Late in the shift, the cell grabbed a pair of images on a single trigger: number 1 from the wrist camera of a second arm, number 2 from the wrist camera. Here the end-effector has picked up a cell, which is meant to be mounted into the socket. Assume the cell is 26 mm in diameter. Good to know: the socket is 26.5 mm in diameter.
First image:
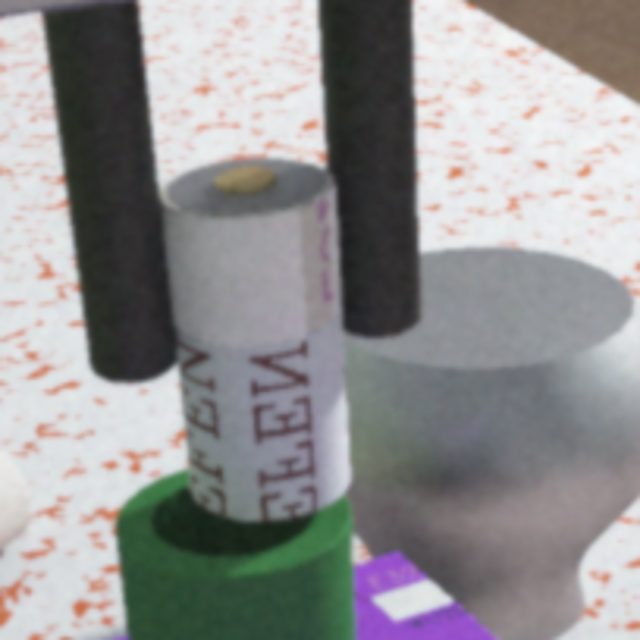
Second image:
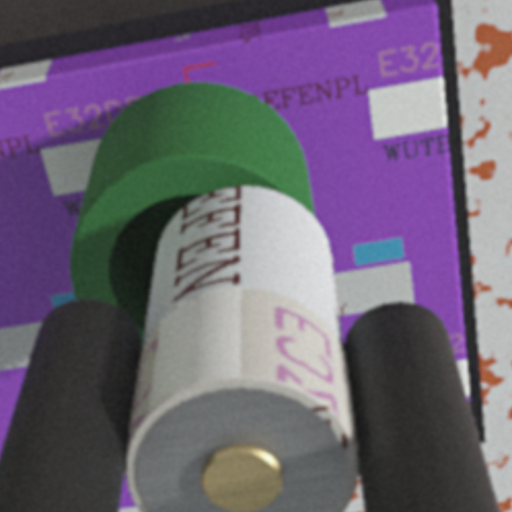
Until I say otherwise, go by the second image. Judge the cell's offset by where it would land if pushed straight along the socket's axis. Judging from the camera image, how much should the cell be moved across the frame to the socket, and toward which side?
7.2 mm toward the left

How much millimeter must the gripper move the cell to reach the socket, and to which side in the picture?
7.2 mm to the left

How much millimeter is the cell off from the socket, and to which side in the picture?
7.2 mm to the right

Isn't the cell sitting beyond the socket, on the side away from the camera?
No

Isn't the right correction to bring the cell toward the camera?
No

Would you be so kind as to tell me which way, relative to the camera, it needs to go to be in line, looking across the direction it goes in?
Away from the camera
